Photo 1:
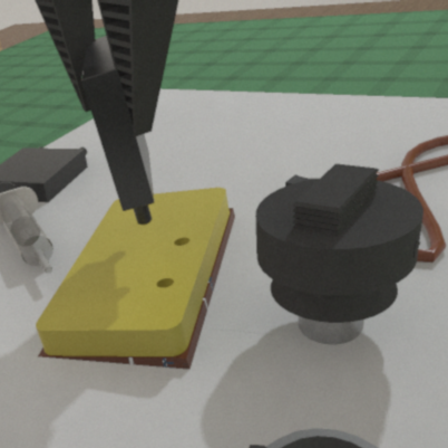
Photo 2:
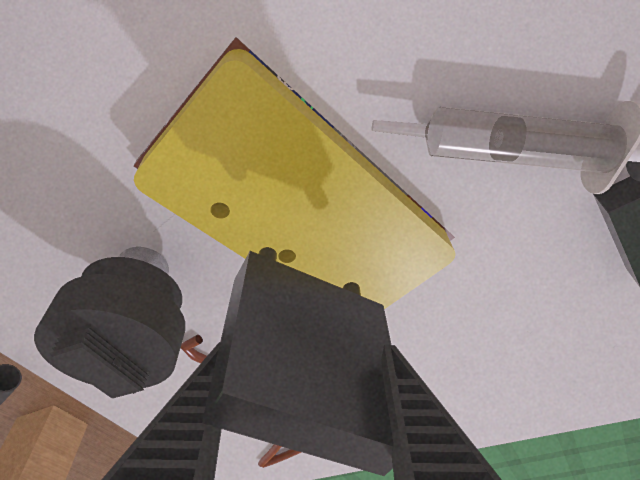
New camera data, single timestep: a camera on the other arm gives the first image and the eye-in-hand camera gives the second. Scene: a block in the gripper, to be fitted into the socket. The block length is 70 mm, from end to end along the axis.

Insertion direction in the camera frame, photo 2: [-0.05, -0.61, 0.79]
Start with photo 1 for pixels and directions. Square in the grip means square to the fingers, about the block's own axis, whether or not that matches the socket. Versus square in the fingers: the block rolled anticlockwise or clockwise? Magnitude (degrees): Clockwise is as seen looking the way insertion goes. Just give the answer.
Clockwise, 26°
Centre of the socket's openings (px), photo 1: (173, 261)
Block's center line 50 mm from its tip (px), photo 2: (310, 376)
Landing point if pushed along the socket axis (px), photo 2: (308, 235)
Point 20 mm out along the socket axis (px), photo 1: (165, 222)
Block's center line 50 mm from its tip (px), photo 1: (113, 100)
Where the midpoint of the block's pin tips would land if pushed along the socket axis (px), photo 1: (153, 244)
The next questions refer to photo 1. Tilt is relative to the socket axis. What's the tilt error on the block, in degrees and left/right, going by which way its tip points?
3° right
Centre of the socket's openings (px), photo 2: (255, 234)
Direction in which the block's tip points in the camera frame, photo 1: [0.30, 0.77, 0.57]
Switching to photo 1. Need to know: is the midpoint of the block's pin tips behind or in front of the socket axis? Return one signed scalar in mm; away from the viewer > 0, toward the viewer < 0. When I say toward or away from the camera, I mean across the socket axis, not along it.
21.0
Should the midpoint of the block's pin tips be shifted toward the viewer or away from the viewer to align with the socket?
Toward
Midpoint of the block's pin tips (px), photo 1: (143, 202)
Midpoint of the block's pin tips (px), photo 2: (310, 271)
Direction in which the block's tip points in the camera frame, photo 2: [-0.01, -0.55, 0.83]
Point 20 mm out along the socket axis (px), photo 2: (252, 265)
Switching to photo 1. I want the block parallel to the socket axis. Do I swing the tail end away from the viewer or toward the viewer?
Away
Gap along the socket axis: 22.5 mm
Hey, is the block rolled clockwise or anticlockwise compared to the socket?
Anticlockwise
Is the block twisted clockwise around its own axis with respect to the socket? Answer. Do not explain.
No
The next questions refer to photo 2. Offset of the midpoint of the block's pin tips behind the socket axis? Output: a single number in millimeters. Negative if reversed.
0.4
